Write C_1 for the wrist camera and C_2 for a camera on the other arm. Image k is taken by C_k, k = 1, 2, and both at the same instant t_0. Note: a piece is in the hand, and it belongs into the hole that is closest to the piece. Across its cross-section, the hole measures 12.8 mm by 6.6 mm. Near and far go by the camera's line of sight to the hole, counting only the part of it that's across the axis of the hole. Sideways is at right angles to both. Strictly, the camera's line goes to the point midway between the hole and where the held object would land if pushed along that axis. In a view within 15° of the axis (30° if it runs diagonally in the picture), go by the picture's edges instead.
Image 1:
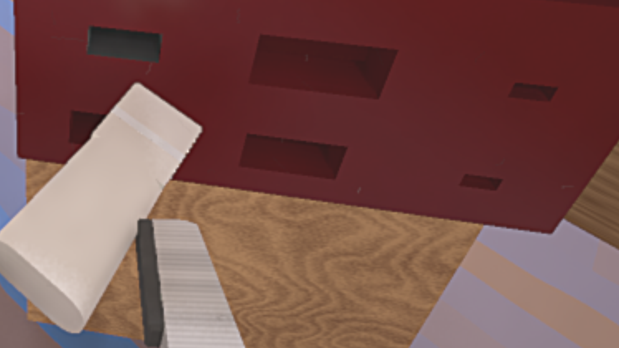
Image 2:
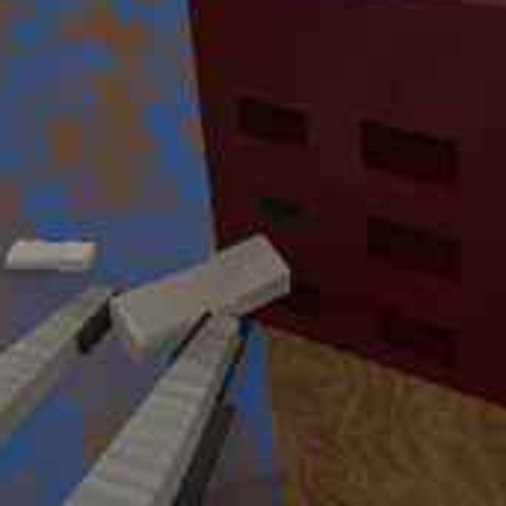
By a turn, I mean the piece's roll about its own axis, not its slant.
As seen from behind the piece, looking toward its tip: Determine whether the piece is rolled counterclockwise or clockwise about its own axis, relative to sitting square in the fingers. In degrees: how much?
Clockwise, 13°
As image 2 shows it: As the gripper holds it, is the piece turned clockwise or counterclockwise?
Clockwise
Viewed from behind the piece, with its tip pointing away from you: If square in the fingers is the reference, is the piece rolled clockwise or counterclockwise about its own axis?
Clockwise
